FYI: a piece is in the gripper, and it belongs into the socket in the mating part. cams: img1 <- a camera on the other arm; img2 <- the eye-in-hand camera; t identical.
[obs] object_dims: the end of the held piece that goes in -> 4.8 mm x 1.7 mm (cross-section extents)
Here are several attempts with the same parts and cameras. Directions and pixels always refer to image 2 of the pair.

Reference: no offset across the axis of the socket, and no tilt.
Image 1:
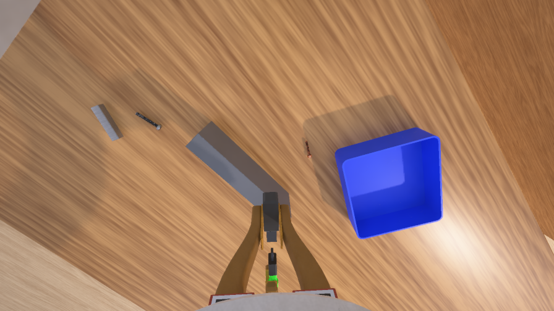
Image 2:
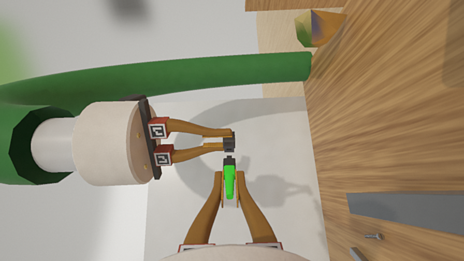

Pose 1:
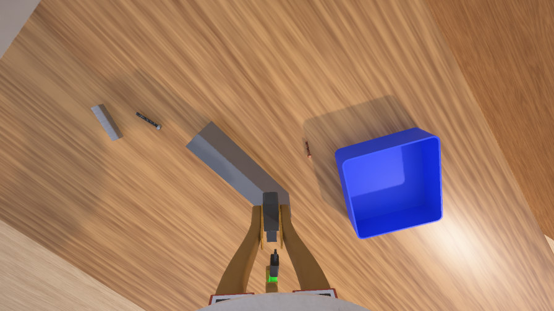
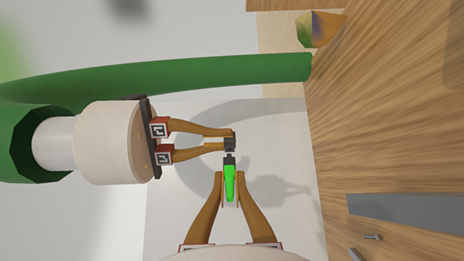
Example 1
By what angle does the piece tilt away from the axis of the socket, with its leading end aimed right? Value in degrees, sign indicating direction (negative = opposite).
0
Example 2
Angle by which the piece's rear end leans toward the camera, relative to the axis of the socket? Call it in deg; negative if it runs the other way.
-6
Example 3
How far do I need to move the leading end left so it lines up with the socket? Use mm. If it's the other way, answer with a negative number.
-0.7
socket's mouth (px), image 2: (229, 149)
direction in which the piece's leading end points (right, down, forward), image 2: [-0.03, -0.50, 0.87]
